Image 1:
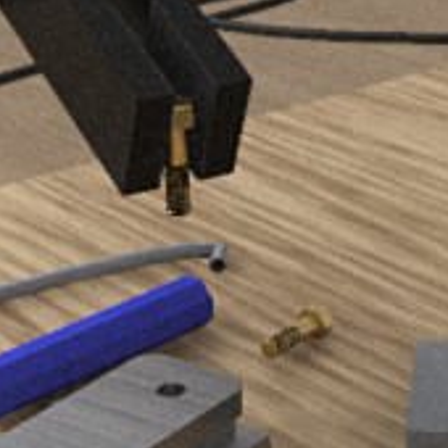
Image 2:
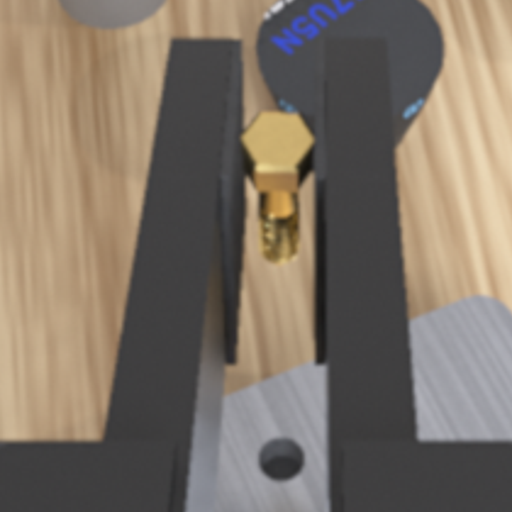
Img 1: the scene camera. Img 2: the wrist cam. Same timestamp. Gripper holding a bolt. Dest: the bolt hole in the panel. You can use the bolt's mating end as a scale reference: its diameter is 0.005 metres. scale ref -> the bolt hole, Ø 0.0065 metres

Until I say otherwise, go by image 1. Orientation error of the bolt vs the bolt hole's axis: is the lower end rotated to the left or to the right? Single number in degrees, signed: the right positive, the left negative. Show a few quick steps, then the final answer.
Lower end at (179, 213)
10 mm back along its center line: (176, 164)
If it were straight, that would be at (176, 164)
The difference has a component of 0.4 px to the left
At about 5.29 px/mm, that's 0.4 / 5.29 = 0.1 mm
Its upper end leans asin(0.1 / 10) = 1° that way, so its lower end points to the right
Final answer: 1
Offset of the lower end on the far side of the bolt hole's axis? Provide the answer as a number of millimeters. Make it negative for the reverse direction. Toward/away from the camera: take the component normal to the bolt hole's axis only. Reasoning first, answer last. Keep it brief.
Image 1: lower end at (179, 213), bolt hole at (171, 390)
Image 2: lower end at (278, 247), bolt hole at (281, 459)
Let g be the gap along the axis, d the offset away from image 1's camera, and s the offset to the right in image 1
s ≈ 3.5 mm
In image 1 it looks 33.9 mm out along the axis: 0.89 g + 0.46 d = 33.9
In image 2 it looks 24.5 mm out along the axis: 0.4 g - 0.81 d + 0.43 s = 24.5
Solving: g = 42.0 mm, d = -7.6 mm
Final answer: -7.6
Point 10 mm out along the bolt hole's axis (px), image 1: (168, 346)
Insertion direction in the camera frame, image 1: [0.01, 0.89, 0.45]
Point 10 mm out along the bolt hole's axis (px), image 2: (280, 428)
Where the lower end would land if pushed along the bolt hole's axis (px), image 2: (283, 402)
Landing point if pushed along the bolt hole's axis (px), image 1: (189, 406)
